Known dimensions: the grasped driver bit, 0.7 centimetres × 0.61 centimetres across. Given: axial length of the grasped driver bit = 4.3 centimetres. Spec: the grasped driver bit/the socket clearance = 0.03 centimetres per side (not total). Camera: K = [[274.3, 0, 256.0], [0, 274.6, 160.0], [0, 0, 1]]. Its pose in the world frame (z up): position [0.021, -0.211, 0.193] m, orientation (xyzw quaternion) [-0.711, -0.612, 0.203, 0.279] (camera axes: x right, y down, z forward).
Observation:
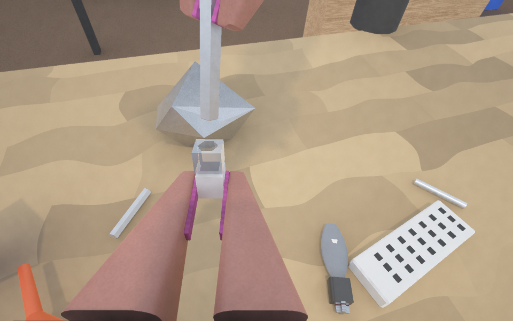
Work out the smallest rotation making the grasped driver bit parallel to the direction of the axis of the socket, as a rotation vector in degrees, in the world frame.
[6, 0, 1]

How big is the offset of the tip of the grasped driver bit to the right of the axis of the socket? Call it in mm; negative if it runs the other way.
+2

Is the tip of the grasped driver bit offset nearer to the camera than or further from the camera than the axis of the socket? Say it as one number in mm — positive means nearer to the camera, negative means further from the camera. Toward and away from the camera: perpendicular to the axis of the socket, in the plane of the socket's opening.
+1

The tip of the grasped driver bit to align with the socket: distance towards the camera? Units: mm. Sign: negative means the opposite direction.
-1

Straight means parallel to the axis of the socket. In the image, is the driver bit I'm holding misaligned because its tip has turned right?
No

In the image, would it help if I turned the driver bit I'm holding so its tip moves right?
Yes

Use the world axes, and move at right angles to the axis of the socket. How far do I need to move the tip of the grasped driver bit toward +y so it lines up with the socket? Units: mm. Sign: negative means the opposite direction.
-2

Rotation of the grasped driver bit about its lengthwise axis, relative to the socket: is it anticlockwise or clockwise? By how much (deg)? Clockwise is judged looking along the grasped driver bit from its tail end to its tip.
22 degrees clockwise

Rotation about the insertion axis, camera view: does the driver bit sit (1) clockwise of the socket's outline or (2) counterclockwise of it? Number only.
1

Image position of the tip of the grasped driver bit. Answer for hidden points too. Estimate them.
(209, 117)

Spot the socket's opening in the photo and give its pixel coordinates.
(207, 145)

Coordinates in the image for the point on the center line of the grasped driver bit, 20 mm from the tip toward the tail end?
(210, 58)

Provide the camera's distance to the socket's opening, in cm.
10.5 cm

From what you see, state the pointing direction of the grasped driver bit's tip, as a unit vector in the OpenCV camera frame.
[-0.11, 0.81, 0.57]

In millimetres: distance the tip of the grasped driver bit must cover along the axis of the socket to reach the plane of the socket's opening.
12 mm

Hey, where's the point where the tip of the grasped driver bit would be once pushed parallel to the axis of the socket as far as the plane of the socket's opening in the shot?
(212, 146)

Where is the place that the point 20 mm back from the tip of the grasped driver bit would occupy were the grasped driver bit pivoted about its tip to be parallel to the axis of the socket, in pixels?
(203, 57)

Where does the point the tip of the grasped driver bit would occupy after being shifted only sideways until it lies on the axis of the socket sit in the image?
(204, 116)
